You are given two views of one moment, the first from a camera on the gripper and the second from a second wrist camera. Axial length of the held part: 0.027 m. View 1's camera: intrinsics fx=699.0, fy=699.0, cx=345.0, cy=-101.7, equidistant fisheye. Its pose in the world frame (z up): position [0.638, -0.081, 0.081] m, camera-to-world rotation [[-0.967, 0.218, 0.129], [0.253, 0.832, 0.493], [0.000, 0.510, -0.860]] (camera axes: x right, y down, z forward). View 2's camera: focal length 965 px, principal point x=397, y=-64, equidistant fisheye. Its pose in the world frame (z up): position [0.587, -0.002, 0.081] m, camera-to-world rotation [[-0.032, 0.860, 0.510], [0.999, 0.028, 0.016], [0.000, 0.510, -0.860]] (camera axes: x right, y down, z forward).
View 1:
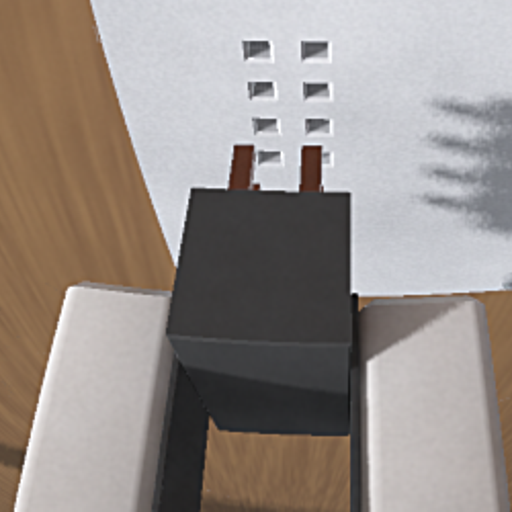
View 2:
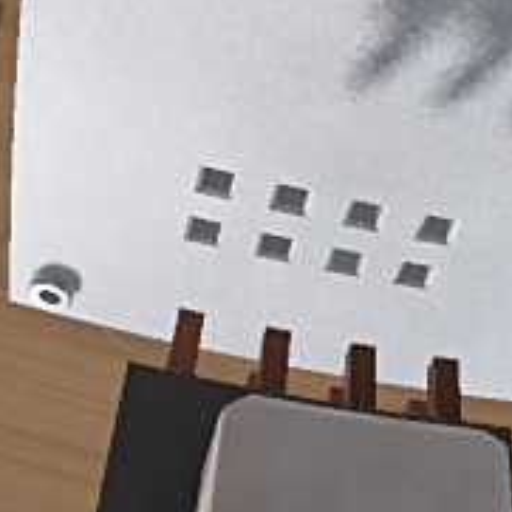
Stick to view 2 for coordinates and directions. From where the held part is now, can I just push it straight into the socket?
Yes. It's lined up and straight, so slide it straight in.
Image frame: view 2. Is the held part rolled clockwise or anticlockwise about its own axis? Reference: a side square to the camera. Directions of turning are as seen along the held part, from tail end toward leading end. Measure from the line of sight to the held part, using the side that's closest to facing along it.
Clockwise
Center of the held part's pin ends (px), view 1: x=284, y=206
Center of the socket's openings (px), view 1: x=291, y=110
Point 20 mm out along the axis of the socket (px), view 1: x=283, y=222
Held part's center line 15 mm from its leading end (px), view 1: x=277, y=307
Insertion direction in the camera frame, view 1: [0.00, -0.51, 0.86]
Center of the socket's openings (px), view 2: x=319, y=232
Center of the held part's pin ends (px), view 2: x=309, y=366
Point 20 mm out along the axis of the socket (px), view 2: x=307, y=388
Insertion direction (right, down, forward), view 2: [0.00, -0.51, 0.86]
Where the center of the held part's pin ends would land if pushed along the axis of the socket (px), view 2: x=319, y=232
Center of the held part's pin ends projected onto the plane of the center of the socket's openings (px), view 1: x=291, y=110
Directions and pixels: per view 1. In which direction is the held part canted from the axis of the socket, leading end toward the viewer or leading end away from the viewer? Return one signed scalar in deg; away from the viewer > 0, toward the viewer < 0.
0
